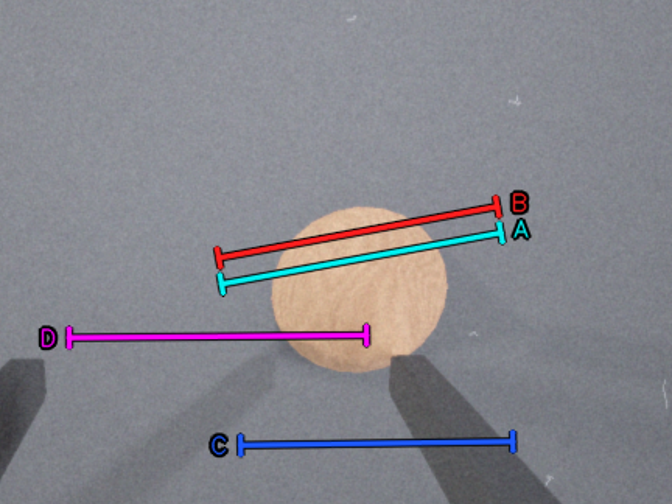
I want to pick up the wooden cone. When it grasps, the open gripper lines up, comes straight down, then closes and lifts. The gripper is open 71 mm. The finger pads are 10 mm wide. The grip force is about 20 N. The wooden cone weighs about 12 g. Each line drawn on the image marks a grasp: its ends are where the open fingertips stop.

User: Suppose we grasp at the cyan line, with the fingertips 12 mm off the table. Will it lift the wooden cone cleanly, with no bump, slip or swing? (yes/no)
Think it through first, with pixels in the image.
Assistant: Open fingertips: (221, 284) and (500, 232)
Way in: clear.
The fingers overlap it by 7 mm from their tips.
They meet a corner or a slope.
That's too steep for friction to hold.
Answer: no
